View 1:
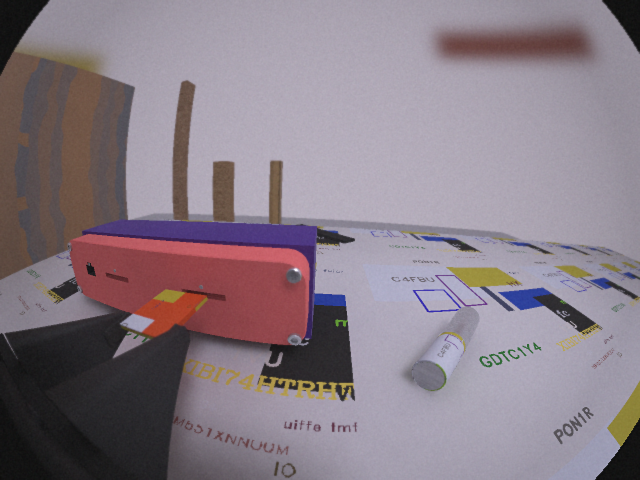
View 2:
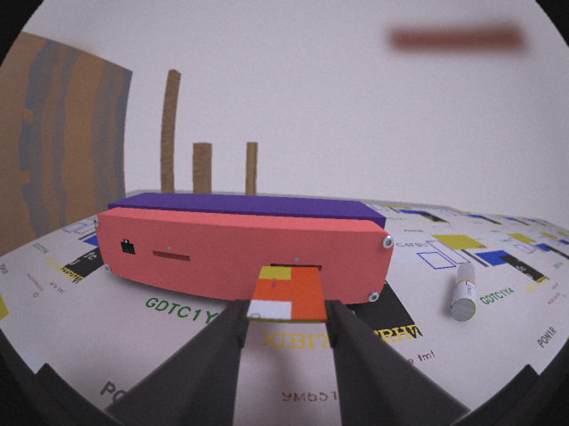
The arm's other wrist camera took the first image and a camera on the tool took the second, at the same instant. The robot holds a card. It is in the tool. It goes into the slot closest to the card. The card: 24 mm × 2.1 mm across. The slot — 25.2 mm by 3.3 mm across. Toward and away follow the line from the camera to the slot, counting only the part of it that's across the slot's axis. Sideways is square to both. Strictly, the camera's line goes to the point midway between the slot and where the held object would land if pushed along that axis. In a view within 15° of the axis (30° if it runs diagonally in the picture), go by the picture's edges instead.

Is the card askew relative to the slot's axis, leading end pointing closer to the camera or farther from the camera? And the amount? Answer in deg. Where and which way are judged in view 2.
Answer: 0°
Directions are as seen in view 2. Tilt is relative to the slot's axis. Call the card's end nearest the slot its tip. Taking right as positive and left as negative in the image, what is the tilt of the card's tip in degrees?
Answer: 2°
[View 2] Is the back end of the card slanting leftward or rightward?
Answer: It slants leftward.
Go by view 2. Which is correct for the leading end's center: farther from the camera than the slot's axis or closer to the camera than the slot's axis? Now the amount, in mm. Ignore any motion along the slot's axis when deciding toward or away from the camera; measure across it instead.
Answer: Closer, 5 mm
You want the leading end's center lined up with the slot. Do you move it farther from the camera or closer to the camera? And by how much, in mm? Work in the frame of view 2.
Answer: Farther, 5 mm
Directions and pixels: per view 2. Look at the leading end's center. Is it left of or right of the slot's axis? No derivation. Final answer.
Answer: Left
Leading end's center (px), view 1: (185, 294)
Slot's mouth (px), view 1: (202, 295)
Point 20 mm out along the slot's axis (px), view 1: (181, 316)
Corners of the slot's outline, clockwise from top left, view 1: (181, 288), (225, 295), (226, 301), (182, 294)
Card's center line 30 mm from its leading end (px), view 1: (143, 330)
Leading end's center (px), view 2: (289, 268)
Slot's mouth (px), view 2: (296, 267)
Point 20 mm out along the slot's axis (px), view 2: (297, 292)
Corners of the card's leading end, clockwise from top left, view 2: (262, 265), (317, 267), (317, 271), (262, 269)
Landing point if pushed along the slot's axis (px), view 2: (289, 258)
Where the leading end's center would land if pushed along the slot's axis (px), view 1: (195, 285)
